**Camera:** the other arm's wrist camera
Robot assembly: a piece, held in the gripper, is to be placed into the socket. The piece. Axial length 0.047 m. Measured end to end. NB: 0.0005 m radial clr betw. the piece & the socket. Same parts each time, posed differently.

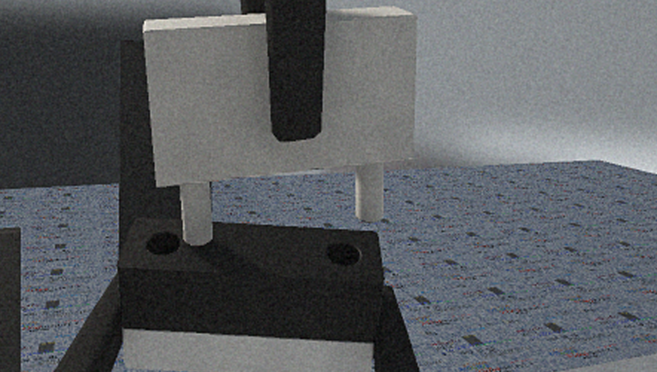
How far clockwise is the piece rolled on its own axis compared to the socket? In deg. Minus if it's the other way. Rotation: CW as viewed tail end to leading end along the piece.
-14
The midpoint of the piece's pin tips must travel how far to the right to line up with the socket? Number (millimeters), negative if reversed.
-7
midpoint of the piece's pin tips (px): (286, 228)

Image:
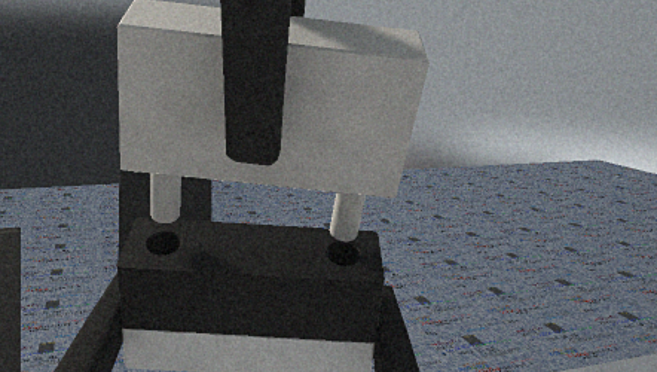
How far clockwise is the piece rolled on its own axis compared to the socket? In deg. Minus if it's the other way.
-1
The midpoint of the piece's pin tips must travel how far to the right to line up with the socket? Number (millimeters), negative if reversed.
0
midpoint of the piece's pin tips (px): (254, 224)

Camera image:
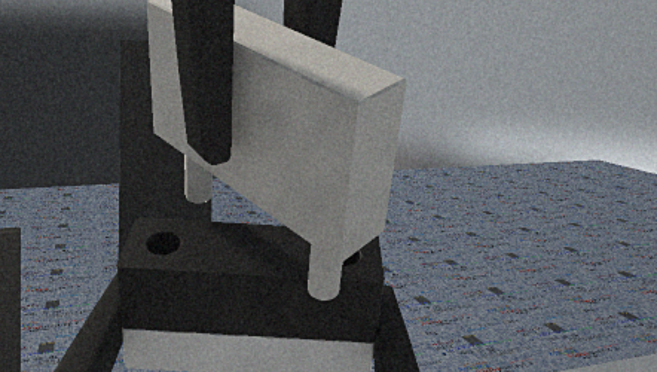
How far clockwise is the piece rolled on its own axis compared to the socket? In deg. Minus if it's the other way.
43
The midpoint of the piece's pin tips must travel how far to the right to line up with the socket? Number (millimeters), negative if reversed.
0
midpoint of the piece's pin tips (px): (255, 239)

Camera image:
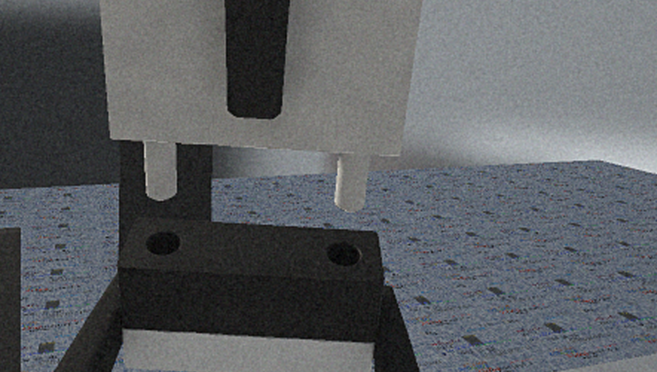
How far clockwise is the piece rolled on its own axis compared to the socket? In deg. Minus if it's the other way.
0
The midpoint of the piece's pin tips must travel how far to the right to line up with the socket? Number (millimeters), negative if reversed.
0
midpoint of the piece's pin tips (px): (255, 199)

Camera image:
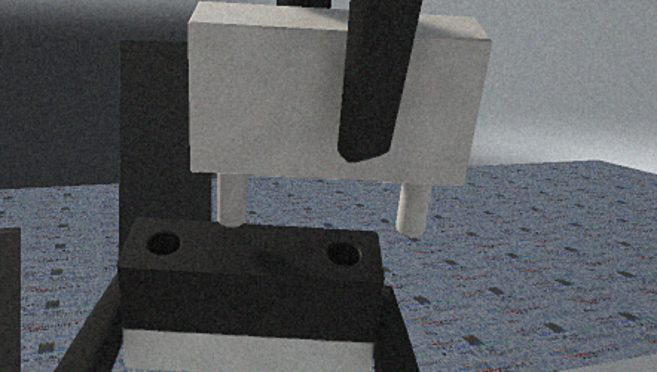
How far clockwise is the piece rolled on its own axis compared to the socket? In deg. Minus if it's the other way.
-1
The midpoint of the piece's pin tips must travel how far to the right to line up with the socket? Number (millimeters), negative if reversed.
-14
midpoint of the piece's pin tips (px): (321, 225)

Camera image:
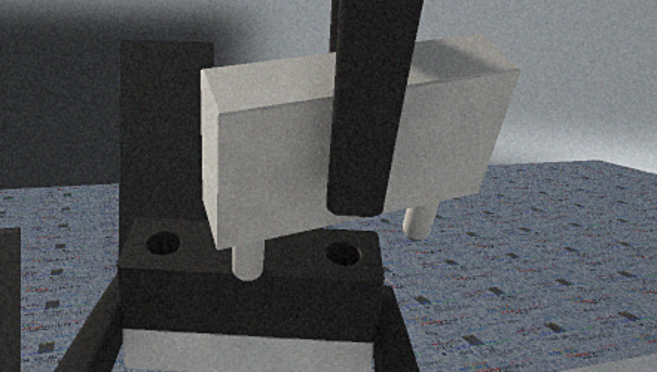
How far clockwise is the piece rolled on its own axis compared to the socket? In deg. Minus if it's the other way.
-21
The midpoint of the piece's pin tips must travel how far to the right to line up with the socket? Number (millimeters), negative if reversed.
-17
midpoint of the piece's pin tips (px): (335, 249)

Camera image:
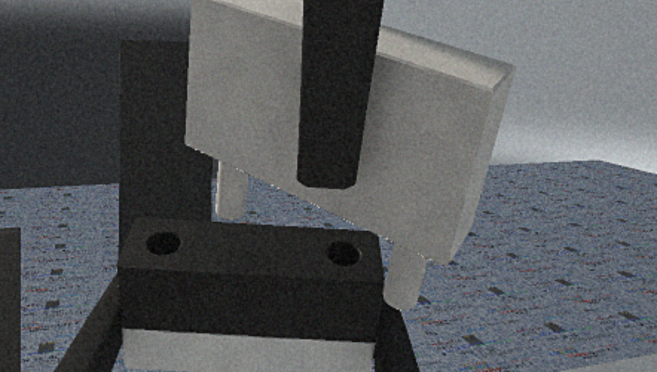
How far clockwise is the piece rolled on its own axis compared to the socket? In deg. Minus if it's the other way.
31
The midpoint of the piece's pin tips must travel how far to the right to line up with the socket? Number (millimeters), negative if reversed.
-11
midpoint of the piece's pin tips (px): (308, 253)

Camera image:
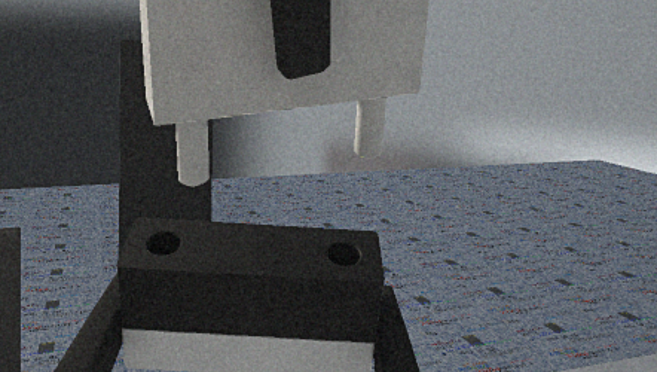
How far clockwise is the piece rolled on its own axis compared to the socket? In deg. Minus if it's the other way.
-21
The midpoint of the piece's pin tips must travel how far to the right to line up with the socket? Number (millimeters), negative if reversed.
-6
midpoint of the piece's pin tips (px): (285, 165)
